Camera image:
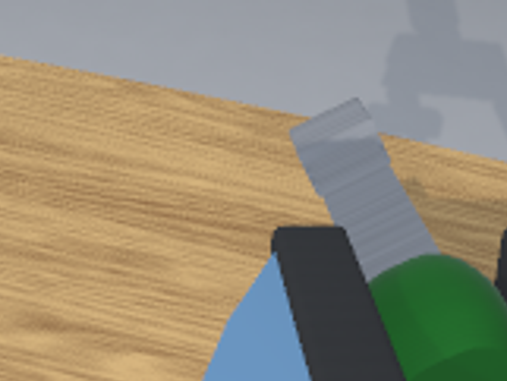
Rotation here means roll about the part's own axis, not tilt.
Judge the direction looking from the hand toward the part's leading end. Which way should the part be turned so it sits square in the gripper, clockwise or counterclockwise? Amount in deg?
28.0° clockwise

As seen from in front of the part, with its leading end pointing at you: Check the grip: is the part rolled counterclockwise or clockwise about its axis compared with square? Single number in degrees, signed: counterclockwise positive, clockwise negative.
-28.0

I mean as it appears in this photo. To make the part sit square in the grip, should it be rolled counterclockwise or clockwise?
clockwise
